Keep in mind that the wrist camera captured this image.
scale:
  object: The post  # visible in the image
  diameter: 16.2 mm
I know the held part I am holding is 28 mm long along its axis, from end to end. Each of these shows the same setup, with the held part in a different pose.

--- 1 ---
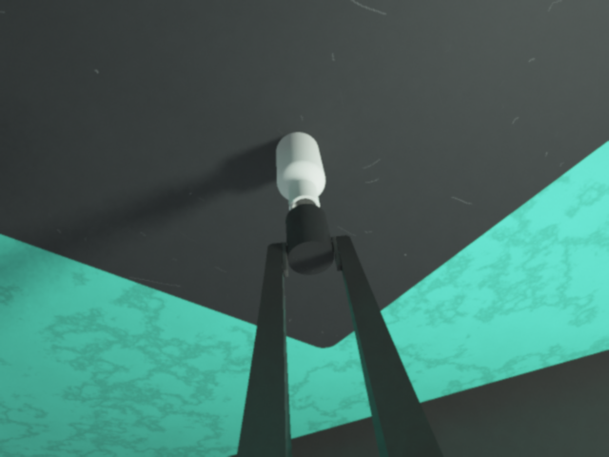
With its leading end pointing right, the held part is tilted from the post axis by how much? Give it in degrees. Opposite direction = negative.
0
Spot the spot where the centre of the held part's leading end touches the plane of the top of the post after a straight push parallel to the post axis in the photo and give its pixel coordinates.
[304, 208]
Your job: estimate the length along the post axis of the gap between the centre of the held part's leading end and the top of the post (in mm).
9.9

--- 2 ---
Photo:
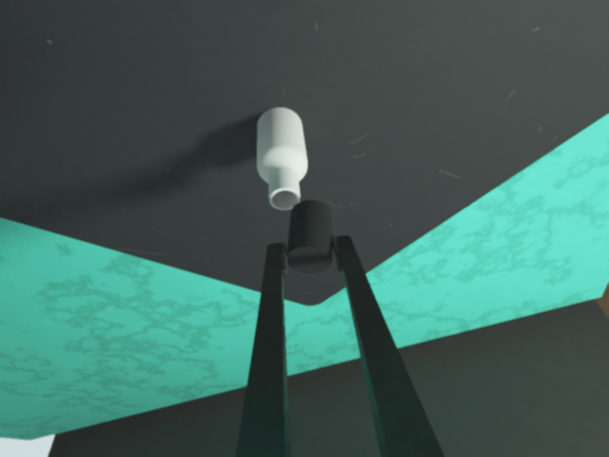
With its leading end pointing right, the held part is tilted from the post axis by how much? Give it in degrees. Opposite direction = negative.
+8
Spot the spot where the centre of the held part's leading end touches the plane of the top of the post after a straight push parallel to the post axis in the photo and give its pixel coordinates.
[309, 199]
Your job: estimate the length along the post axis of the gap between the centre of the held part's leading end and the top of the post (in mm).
10.1

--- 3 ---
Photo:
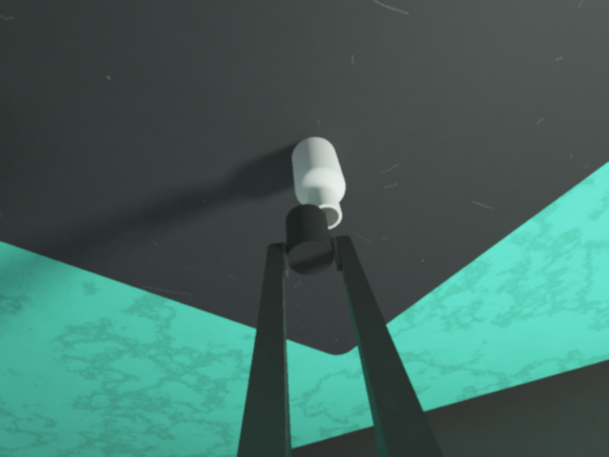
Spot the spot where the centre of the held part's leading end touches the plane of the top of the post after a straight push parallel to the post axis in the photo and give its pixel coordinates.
[306, 220]
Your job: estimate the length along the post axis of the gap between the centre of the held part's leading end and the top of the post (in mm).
0.3

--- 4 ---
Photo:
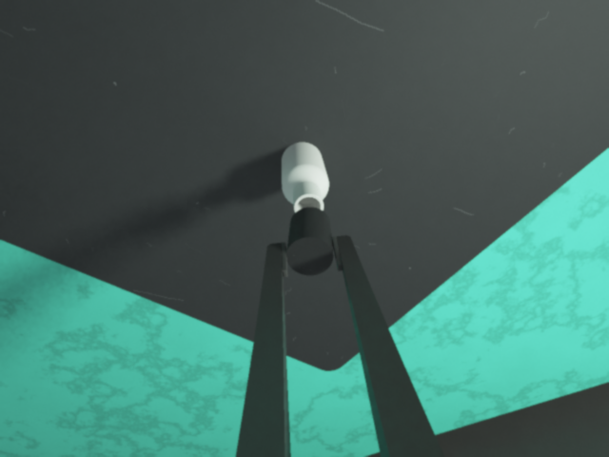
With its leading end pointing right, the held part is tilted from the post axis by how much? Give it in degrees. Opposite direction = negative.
+5
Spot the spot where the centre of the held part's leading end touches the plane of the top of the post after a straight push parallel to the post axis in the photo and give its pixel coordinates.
[308, 211]
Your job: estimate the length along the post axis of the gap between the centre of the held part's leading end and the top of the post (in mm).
13.9

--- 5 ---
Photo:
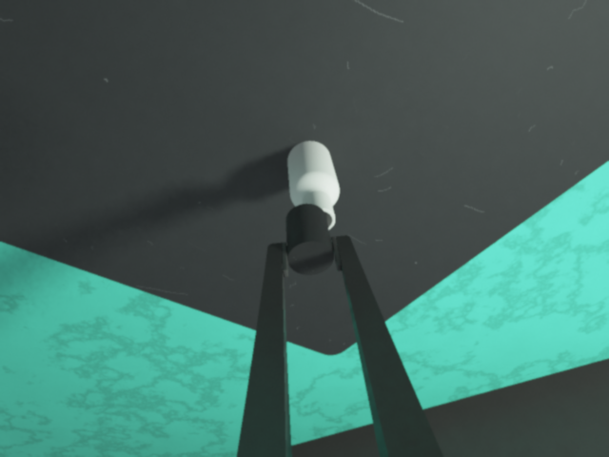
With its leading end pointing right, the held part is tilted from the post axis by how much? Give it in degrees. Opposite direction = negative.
0
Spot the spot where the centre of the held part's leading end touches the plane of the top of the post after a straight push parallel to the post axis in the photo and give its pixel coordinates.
[305, 217]
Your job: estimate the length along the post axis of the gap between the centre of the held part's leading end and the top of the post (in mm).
1.6

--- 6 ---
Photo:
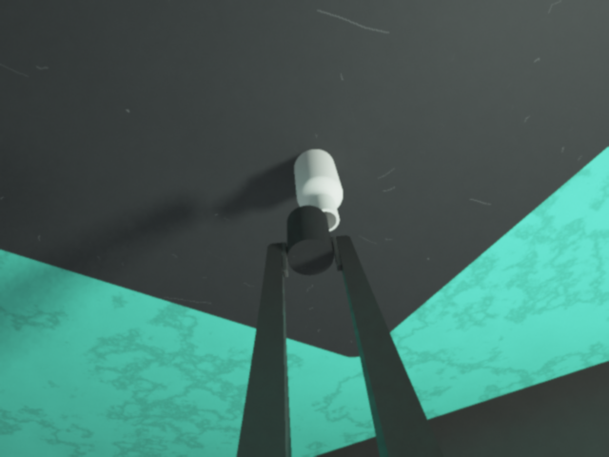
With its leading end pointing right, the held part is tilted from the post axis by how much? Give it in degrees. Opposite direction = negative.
+1
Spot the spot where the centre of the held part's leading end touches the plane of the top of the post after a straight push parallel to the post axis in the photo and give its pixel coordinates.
[305, 208]
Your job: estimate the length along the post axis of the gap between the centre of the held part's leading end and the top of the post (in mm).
12.7

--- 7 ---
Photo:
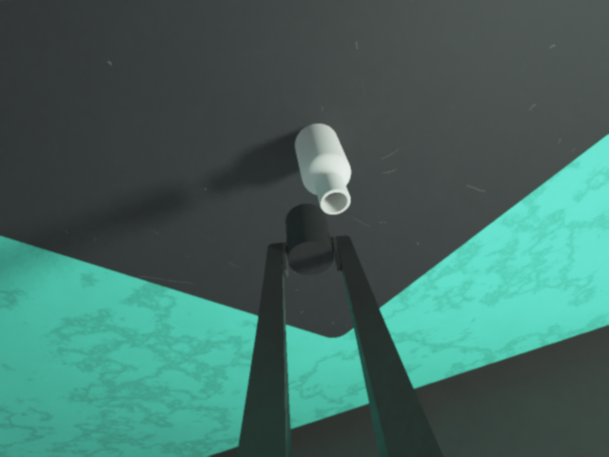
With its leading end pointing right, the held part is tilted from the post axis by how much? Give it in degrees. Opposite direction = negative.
+2
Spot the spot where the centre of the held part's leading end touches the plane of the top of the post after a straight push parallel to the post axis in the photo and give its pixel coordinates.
[304, 210]
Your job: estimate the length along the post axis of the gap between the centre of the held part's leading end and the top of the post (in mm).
7.5

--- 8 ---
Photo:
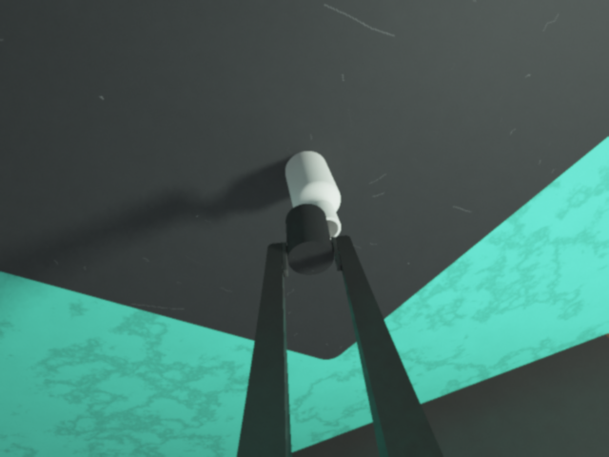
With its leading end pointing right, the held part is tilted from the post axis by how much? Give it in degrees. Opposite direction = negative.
+5
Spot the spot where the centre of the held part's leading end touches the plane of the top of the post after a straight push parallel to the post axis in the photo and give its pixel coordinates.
[305, 218]
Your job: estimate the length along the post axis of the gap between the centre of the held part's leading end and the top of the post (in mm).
1.0
